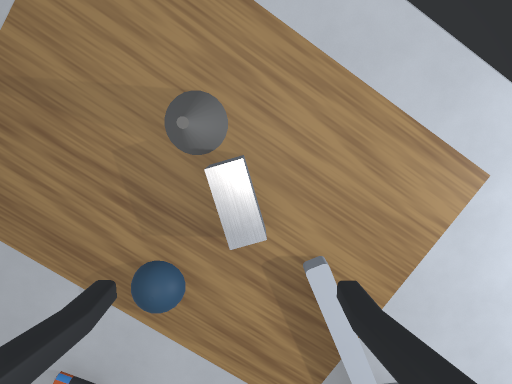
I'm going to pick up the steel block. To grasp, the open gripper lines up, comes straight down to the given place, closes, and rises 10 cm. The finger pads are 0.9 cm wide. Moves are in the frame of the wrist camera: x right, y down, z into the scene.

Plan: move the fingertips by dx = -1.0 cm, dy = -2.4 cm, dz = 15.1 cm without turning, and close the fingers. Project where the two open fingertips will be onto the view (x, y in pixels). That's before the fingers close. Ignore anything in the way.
(178, 211) and (282, 211)

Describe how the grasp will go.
It's held firmly, and lifts cleanly.

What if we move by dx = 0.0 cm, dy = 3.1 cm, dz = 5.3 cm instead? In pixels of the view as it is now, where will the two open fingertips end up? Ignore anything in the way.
(155, 317) and (314, 317)

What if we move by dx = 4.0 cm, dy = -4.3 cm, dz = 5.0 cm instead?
(226, 186) and (387, 187)

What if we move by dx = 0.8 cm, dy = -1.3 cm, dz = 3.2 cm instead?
(159, 246) and (337, 247)

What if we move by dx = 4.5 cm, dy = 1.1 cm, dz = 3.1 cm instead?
(232, 294) and (411, 294)

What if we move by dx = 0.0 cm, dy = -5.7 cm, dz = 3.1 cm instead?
(142, 158) and (321, 159)

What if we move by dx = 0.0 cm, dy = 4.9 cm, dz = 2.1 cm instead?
(134, 382) and (326, 381)

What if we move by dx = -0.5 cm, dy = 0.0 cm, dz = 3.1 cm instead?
(132, 272) and (311, 272)

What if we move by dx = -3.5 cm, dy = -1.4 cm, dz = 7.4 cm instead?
(109, 234) and (252, 234)
